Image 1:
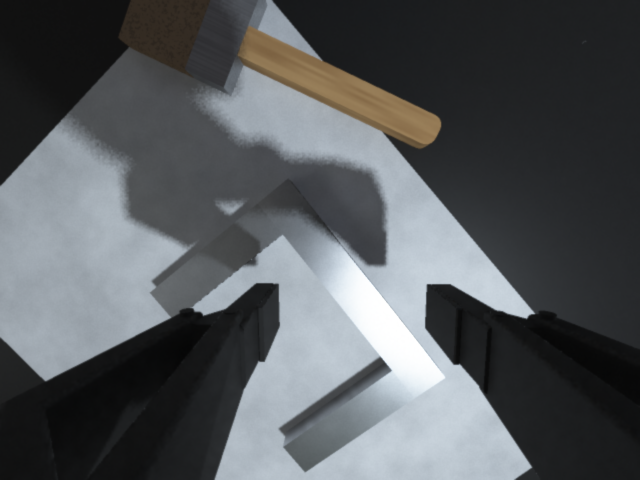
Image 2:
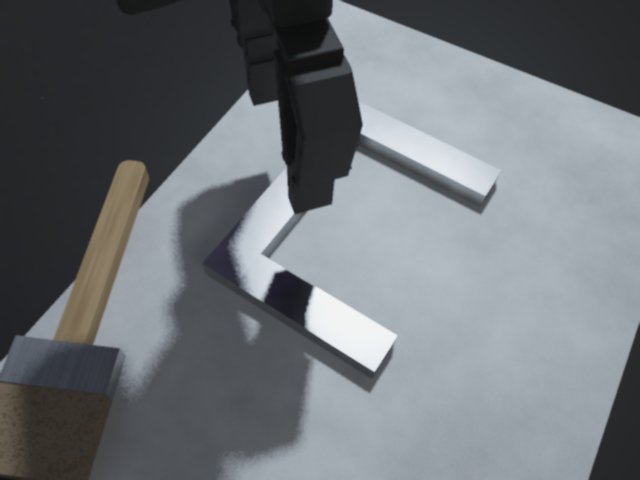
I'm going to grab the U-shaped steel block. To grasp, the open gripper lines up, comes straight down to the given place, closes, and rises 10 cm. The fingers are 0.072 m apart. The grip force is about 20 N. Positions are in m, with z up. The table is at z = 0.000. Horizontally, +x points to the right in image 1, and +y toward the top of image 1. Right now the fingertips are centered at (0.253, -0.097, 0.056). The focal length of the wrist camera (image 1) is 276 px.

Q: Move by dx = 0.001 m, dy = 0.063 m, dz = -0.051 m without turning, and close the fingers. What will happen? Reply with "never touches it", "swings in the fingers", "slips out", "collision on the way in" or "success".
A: collision on the way in

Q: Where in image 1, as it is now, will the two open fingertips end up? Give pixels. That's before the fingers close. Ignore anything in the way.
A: (293, 185) and (403, 184)

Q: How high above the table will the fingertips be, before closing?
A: 0.005 m

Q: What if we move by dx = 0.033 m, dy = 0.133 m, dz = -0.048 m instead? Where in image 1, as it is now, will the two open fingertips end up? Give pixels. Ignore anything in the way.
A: (344, 68) and (464, 65)

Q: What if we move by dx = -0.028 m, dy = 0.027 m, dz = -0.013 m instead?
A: (232, 247) and (366, 247)
